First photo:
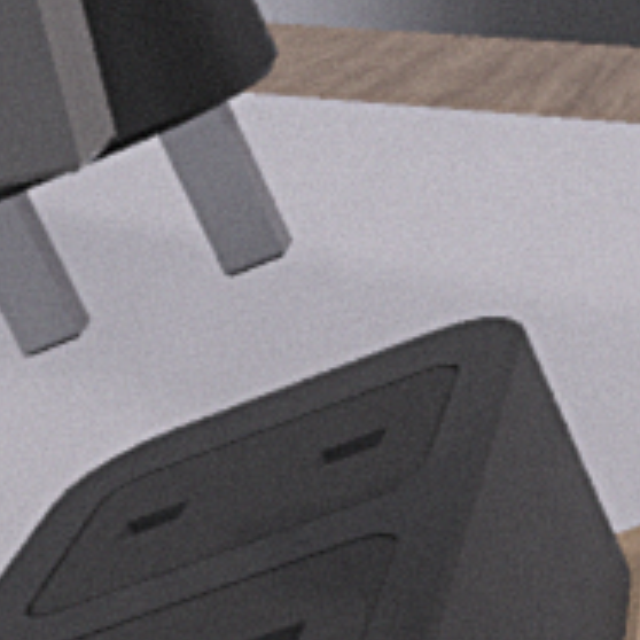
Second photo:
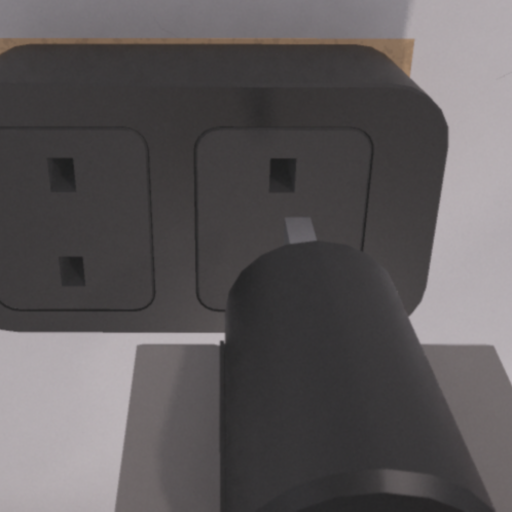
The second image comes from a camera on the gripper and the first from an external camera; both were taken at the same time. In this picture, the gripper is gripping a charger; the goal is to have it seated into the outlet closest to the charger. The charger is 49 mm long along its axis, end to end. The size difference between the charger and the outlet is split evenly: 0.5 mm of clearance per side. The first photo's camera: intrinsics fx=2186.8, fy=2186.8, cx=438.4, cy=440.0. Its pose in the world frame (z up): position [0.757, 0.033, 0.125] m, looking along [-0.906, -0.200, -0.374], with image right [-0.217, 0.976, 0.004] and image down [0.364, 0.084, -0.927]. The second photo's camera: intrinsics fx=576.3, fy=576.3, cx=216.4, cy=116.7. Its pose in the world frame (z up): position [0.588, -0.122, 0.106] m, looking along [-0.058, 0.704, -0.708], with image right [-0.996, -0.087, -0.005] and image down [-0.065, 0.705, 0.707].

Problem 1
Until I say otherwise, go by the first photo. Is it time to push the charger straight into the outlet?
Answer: Yes. It's lined up and straight, so guide it straight in.
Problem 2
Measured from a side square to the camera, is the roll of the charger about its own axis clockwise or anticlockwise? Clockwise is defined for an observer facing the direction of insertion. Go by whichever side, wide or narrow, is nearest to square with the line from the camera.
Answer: clockwise
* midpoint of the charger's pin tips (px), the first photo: (159, 302)
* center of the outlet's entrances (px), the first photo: (249, 485)
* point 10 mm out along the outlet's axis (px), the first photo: (205, 396)
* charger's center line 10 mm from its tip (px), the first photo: (112, 208)
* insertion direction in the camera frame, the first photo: [0.40, 0.87, 0.29]
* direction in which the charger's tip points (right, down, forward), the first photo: [0.40, 0.87, 0.29]
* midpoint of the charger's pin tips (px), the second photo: (292, 290)
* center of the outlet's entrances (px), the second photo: (280, 225)
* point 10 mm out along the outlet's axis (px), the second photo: (285, 254)
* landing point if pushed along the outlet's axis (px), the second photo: (280, 225)
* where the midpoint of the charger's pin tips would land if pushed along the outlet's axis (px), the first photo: (249, 484)
